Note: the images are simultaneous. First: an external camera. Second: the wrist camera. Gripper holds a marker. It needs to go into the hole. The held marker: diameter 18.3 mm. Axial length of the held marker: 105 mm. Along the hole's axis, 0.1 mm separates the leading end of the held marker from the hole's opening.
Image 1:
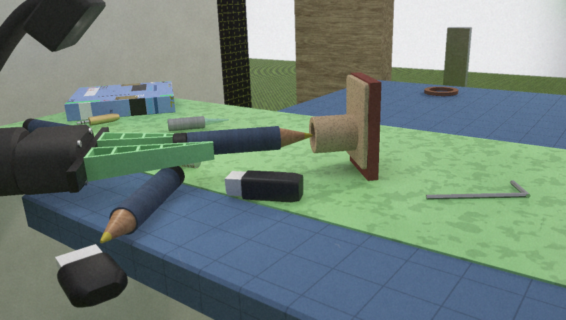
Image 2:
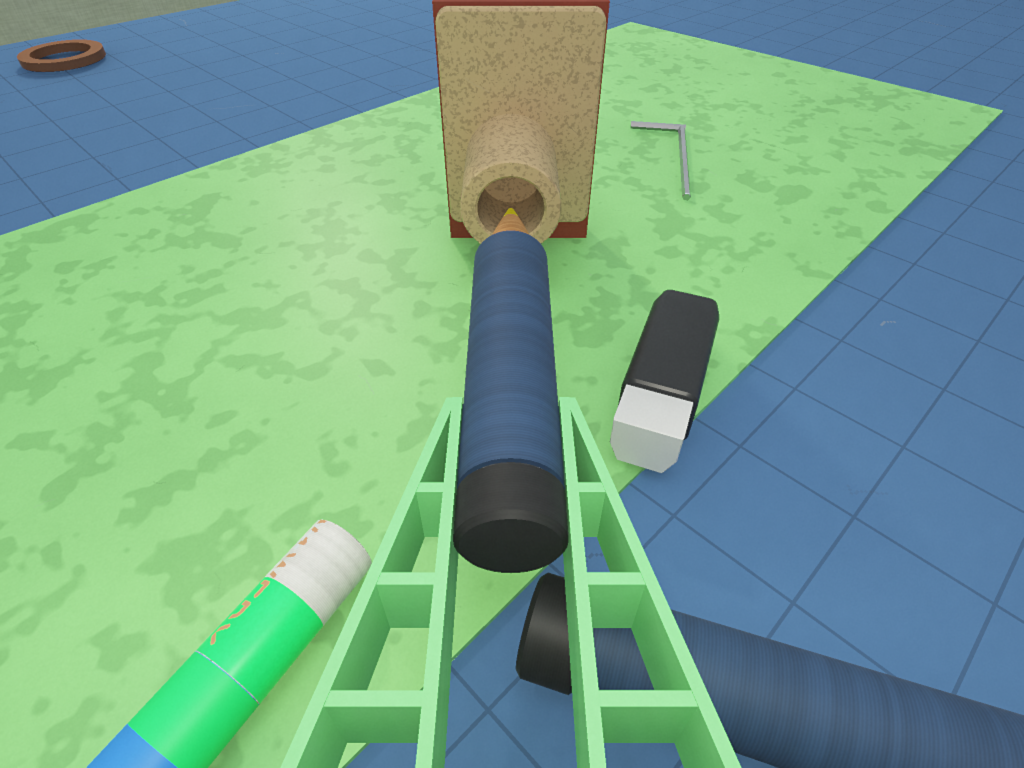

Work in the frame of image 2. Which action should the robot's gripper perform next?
It's lined up and straight, so push it straight in.
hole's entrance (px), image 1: (312, 135)
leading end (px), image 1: (312, 135)
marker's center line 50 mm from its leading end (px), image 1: (247, 140)
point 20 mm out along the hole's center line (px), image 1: (286, 137)
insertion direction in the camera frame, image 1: [0.99, -0.08, 0.13]
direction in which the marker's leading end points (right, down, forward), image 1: [0.99, -0.08, 0.13]
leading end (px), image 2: (510, 210)
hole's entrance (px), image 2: (510, 210)
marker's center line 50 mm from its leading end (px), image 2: (510, 324)
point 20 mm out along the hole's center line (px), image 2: (510, 249)
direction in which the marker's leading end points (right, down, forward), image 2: [0.00, -0.70, 0.72]
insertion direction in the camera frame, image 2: [0.00, -0.70, 0.72]
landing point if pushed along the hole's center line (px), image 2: (510, 210)
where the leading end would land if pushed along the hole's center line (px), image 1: (312, 135)
